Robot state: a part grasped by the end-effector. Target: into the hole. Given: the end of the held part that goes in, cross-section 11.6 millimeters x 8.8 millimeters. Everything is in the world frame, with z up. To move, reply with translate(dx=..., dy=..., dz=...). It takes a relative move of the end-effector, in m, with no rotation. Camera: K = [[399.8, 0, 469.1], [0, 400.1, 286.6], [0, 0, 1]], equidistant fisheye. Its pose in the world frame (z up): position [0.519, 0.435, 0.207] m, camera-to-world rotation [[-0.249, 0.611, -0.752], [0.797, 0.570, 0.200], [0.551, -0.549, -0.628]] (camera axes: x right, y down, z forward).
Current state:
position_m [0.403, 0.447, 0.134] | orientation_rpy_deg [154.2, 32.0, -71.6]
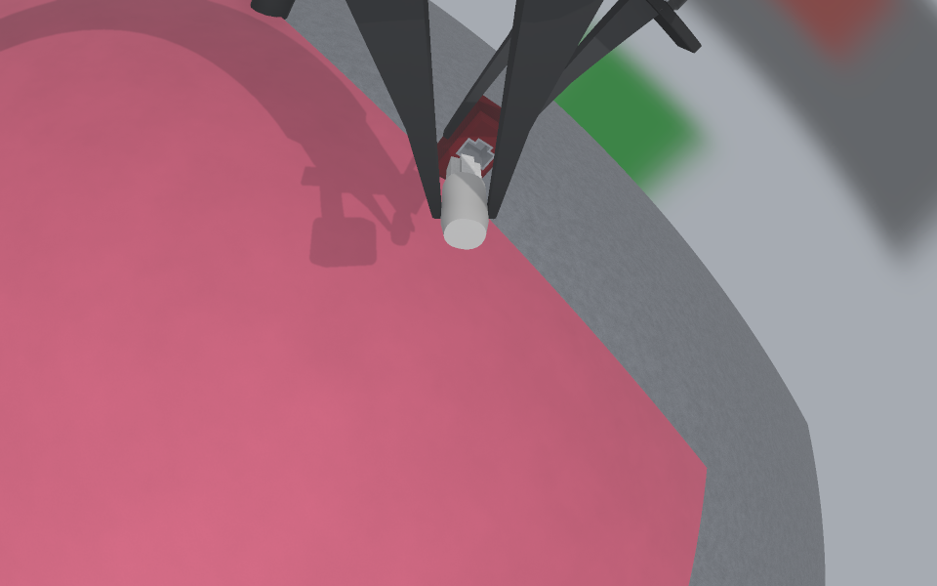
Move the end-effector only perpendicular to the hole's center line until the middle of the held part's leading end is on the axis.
translate(dx=-0.002, dy=0.005, dz=0.002)
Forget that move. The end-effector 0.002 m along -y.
translate(dx=0.000, dy=-0.002, dz=0.000)
